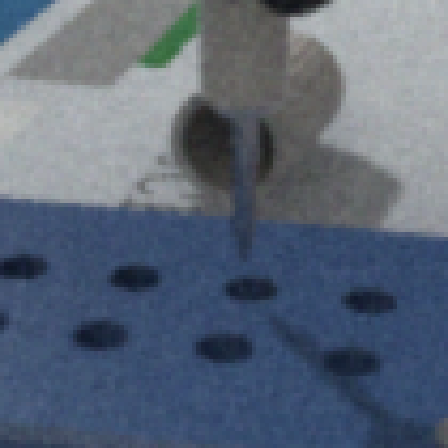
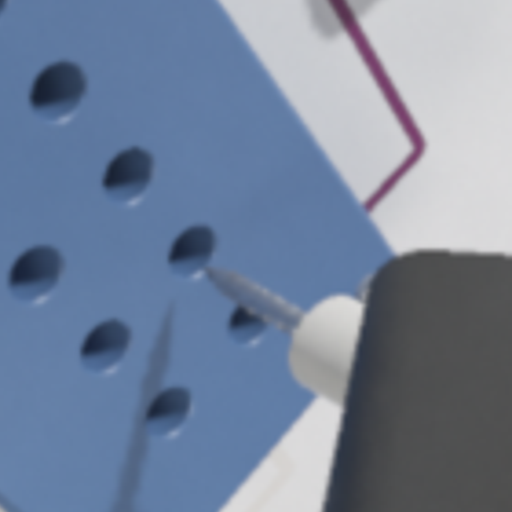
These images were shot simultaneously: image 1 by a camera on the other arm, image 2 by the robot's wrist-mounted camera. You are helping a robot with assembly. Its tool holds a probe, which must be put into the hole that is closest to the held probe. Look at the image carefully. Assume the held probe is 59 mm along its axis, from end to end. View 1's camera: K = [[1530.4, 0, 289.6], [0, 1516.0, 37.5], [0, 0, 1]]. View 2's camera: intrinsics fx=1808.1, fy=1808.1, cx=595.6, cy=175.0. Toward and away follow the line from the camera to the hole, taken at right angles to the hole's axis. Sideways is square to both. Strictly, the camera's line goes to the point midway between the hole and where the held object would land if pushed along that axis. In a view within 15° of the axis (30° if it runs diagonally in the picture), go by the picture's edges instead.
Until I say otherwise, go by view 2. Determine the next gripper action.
It's lined up and straight, so slide it straight in.
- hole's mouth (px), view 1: [251, 288]
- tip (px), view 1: [244, 263]
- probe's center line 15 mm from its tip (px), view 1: [244, 129]
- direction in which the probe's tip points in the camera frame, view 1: [-0.01, 0.95, 0.31]
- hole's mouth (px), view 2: [193, 252]
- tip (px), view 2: [204, 268]
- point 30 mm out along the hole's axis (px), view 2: [392, 370]
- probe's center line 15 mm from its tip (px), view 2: [300, 325]
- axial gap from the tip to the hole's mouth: 3.4 mm
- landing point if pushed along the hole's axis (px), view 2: [183, 256]
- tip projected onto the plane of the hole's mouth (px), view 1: [243, 292]
